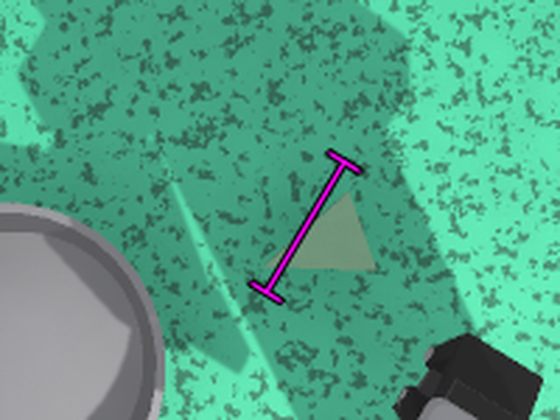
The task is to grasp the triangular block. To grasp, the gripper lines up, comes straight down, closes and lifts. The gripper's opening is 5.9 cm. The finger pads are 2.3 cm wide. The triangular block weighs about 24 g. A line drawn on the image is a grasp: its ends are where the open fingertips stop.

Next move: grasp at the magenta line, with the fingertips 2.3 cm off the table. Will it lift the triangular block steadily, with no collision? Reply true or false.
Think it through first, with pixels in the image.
Open fingertips: (266, 292) and (344, 162)
Way in: clear.
The fingers overlap it by 1.9 cm from their tips.
Width at the pads: 4.0 cm
Once gripped, the pads press on it head-on.
Weight: about 24 g
Center of mass: (328, 242), 0.9 cm horizontally from the middle of where it's gripped
The pads can hold that.
Answer: true
